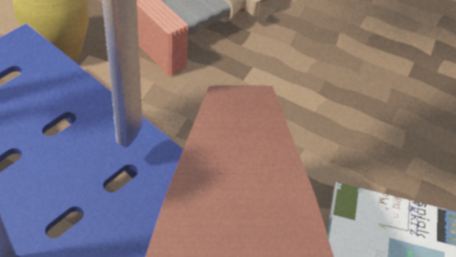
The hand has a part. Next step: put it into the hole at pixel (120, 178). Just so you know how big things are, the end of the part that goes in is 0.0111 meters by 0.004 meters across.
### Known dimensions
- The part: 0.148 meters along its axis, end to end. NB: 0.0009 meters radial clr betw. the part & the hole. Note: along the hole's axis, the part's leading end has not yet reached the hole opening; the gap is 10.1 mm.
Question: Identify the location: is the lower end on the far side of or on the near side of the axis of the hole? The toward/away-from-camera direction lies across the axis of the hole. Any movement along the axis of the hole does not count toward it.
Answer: far side
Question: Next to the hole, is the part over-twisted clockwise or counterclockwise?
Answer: counterclockwise
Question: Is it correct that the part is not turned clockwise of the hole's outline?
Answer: Yes
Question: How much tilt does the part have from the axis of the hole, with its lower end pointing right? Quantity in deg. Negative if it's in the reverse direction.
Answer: 0
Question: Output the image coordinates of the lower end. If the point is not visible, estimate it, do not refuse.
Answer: (130, 139)
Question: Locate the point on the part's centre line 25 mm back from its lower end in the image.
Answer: (126, 86)
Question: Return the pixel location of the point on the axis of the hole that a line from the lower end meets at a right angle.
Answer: (118, 159)
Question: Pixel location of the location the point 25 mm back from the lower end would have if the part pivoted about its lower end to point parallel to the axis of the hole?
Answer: (125, 85)
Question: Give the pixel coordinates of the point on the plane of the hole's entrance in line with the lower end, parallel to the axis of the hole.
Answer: (131, 158)
